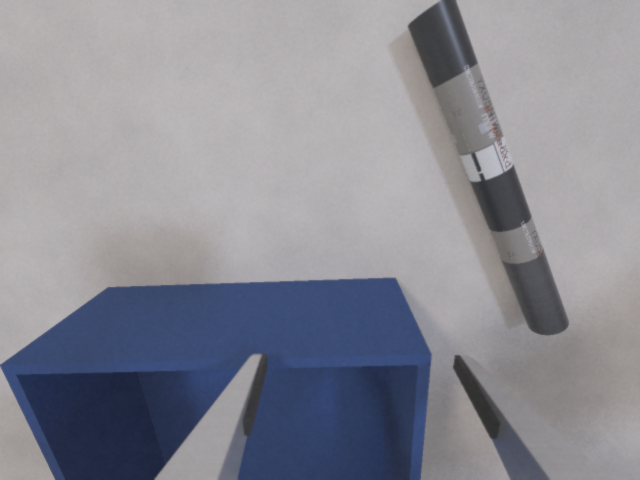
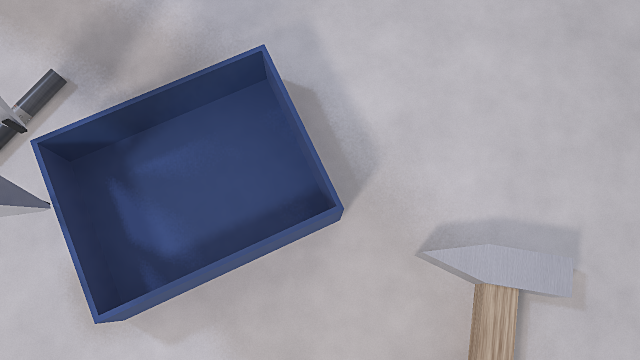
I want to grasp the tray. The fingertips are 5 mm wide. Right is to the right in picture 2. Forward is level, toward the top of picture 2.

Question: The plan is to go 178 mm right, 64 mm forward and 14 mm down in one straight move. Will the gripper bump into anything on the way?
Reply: Yes.
